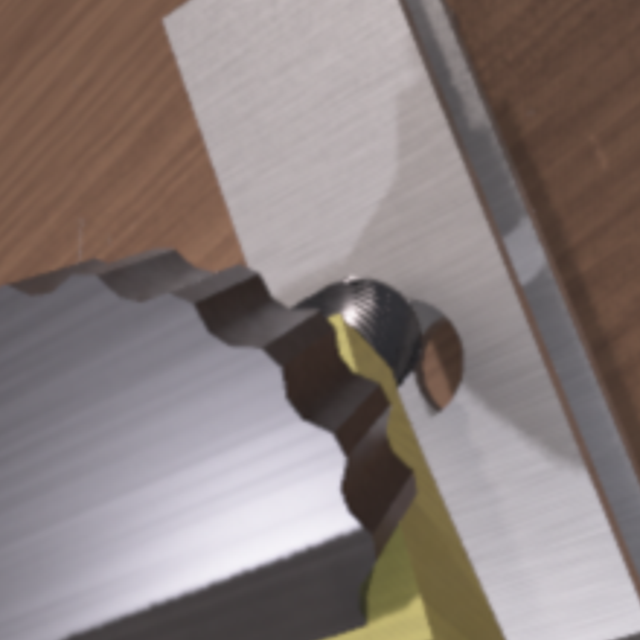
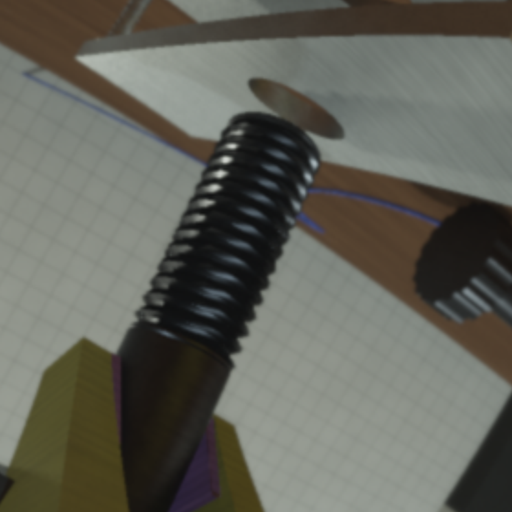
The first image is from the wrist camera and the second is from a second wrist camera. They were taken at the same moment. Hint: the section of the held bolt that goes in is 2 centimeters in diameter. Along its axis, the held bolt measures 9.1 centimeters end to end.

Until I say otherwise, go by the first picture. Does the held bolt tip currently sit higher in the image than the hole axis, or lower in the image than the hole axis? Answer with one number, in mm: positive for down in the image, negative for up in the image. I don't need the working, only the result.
-3.5
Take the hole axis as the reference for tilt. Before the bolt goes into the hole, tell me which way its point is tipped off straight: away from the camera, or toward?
Away
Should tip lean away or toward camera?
toward
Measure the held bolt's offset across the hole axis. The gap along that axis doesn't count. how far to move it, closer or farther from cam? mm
closer, 4.8 mm
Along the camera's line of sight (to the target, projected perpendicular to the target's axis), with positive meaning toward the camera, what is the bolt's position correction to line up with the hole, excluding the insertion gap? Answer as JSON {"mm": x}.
{"mm": 4.8}
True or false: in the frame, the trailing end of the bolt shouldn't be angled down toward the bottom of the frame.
True
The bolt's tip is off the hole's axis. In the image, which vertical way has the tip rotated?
Up
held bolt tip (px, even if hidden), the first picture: (362, 336)
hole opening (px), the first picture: (403, 361)
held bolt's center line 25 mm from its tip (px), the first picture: (318, 372)
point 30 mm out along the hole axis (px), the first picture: (319, 356)
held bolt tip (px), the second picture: (274, 141)
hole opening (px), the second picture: (296, 109)
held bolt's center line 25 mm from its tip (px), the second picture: (224, 252)
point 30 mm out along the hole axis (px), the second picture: (214, 247)
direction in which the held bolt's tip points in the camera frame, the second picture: [0.42, -0.90, 0.15]
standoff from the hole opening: 6.1 mm
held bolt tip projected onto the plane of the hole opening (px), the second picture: (289, 115)
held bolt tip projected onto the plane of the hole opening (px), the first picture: (378, 337)
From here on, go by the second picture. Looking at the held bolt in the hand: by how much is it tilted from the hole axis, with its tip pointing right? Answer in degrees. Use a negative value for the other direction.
-5
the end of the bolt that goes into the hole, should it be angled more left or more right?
right
